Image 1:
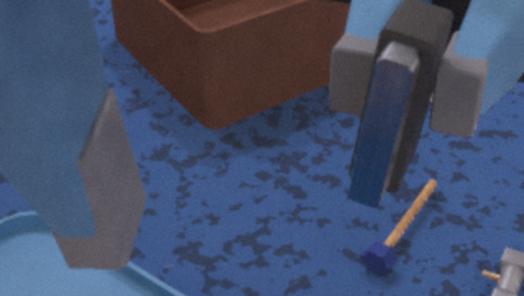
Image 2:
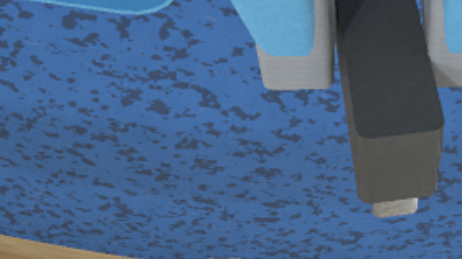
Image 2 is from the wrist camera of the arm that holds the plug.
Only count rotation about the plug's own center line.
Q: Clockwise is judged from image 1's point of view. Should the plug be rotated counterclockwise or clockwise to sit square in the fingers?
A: counterclockwise
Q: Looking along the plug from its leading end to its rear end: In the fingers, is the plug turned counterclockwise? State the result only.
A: no
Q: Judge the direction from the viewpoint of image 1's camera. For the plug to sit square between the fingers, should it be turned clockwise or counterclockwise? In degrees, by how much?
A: counterclockwise, 8°
